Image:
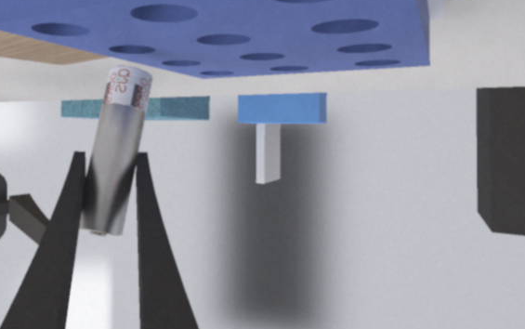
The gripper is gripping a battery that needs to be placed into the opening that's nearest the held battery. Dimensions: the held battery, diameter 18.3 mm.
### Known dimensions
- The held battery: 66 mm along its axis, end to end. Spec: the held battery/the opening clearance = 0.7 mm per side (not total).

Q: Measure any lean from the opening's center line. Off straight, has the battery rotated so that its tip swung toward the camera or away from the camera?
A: Away from the camera
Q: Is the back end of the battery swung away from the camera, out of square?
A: No
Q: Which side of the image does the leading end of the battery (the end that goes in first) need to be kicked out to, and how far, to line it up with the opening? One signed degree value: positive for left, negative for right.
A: 10°
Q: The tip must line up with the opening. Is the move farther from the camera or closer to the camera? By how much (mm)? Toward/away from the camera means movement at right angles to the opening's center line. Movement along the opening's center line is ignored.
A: Hard to tell from this view: probably between 4.0 mm closer and 7.0 mm farther. I'd look again from closer, or from another side.
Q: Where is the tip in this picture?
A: (131, 73)
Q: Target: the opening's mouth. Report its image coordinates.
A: (132, 49)
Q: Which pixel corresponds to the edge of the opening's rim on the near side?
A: (132, 45)
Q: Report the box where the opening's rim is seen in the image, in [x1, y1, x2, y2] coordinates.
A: [108, 45, 155, 53]
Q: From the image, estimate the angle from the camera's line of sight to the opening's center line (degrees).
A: 80
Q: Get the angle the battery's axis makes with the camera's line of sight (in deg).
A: 71
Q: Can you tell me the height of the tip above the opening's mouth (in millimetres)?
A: 9.9
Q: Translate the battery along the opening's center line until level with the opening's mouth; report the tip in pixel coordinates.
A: (132, 50)
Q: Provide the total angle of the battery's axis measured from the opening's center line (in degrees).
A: 16
